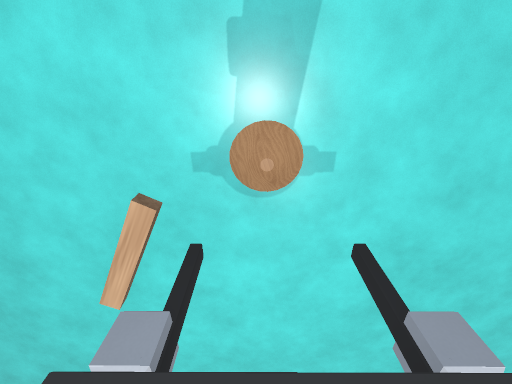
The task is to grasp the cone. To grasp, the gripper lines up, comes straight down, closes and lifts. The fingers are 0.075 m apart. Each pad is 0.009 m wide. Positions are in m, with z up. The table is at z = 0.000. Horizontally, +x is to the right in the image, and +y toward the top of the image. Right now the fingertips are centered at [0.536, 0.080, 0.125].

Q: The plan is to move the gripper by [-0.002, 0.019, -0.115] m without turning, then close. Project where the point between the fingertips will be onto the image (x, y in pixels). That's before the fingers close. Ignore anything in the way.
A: [266, 150]

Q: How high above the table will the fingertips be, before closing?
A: 0.011 m

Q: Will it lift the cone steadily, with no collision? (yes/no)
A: no

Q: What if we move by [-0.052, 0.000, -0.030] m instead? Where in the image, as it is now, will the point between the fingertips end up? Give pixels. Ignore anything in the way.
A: [190, 217]

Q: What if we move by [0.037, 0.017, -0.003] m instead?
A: [353, 218]

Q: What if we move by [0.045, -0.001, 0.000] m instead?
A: [365, 251]

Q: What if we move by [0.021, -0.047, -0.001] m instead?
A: [309, 309]

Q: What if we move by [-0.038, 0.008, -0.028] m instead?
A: [210, 207]

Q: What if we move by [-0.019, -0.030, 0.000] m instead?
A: [241, 291]

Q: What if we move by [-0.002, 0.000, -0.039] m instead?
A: [269, 210]

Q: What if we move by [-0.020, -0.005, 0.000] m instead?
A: [238, 257]
